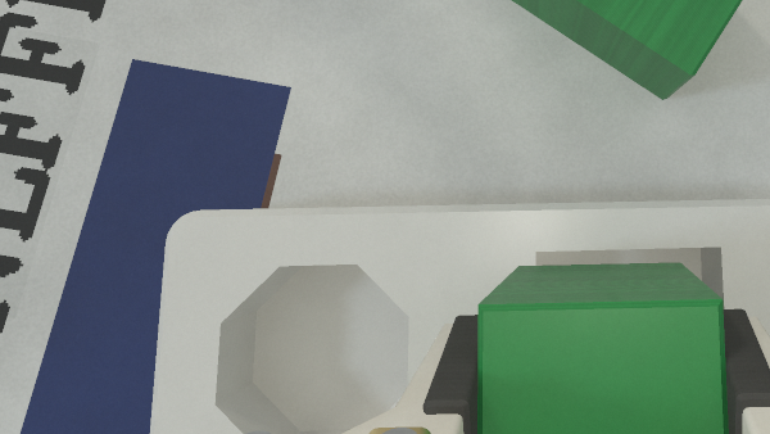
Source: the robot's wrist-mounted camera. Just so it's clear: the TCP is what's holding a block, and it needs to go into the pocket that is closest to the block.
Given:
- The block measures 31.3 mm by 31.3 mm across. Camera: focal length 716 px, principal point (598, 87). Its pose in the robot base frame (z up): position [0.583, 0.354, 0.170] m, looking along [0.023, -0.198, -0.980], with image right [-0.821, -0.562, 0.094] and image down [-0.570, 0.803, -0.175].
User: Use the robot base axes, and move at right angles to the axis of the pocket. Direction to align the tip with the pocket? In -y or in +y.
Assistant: -y
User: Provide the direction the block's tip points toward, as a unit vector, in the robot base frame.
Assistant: [-0.06, -0.08, -1.00]
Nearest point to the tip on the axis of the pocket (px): (636, 352)
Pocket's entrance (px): (632, 347)
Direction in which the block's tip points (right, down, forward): [0.00, 0.14, 0.99]
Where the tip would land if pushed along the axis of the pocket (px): (598, 342)
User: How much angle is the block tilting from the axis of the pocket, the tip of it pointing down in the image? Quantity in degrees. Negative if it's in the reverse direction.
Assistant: -2
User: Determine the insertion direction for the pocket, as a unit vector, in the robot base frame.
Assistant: [0.00, 0.00, -1.00]
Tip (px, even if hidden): (601, 347)
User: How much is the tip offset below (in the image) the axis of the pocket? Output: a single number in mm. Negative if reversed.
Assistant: -1.0
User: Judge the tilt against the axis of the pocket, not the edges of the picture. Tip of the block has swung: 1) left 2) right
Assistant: 2
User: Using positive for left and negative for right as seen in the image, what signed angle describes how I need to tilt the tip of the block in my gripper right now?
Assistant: 5°
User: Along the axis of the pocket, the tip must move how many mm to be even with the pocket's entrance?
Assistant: Hard to tell from nearly end-on: probably 0 to 12 mm. A side view would help.
